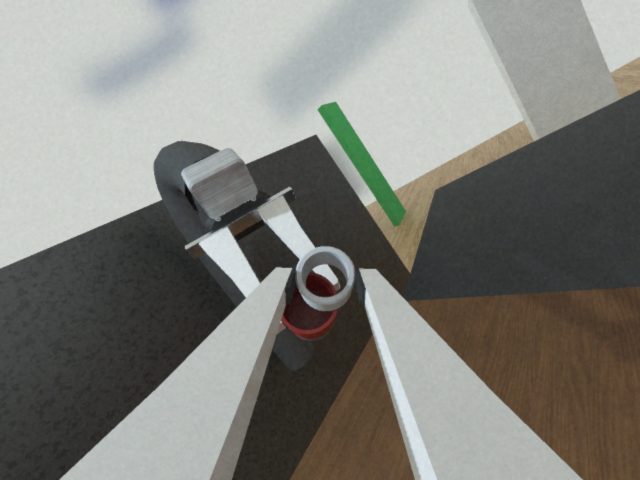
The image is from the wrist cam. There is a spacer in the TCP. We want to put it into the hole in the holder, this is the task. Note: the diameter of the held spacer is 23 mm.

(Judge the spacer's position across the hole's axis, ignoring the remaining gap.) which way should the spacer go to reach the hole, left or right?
left
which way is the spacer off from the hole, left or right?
right
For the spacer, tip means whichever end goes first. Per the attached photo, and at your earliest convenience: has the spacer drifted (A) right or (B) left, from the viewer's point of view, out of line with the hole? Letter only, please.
A
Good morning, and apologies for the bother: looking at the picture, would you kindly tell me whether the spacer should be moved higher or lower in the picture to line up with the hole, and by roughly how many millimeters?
Lower, by 7.3 mm
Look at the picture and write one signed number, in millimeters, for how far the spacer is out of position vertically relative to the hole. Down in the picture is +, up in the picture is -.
-7.3 mm
